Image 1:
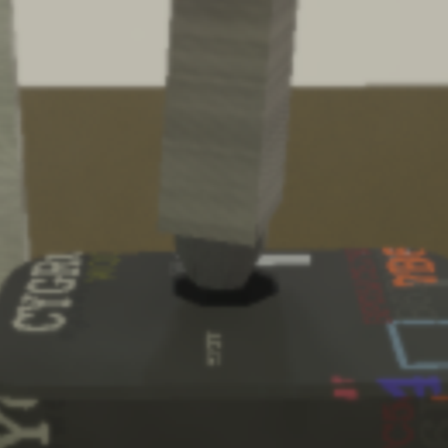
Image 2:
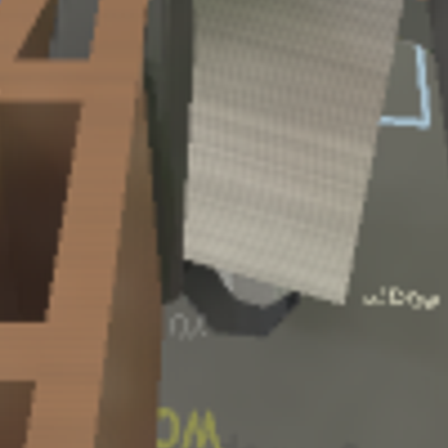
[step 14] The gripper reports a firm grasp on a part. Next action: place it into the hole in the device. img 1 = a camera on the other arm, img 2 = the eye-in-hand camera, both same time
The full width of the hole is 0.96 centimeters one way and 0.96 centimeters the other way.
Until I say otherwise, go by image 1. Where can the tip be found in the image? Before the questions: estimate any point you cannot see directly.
[218, 278]
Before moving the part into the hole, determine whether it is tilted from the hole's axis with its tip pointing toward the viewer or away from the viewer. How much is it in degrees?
1° toward
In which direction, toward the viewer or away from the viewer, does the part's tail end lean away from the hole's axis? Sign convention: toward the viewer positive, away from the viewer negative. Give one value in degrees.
-1
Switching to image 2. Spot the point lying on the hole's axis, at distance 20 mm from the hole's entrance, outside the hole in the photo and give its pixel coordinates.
[267, 144]
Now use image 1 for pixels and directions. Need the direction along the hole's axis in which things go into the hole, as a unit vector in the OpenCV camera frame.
[0.04, 0.98, 0.20]
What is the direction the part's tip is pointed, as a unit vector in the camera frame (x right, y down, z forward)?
[-0.05, 0.98, 0.18]
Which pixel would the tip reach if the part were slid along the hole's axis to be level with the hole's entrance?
[218, 290]
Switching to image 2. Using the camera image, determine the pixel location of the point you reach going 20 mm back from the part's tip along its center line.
[279, 122]
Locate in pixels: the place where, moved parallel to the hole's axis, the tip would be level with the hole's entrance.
[255, 280]
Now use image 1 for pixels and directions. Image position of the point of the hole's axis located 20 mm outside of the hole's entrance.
[218, 84]
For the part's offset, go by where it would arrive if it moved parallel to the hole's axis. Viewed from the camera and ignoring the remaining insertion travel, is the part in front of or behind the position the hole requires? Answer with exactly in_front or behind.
in_front
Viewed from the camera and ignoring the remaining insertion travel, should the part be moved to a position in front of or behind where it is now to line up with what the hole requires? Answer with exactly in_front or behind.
behind
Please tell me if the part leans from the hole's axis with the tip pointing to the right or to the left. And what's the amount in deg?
6° left
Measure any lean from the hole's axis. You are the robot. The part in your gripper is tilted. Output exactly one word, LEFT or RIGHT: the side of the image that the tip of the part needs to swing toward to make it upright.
RIGHT
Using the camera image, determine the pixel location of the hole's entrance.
[225, 284]
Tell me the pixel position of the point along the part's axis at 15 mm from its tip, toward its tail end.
[228, 127]
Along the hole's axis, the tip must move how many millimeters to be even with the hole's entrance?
1.2 mm
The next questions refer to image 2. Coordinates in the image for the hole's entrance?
[239, 271]
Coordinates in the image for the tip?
[257, 273]
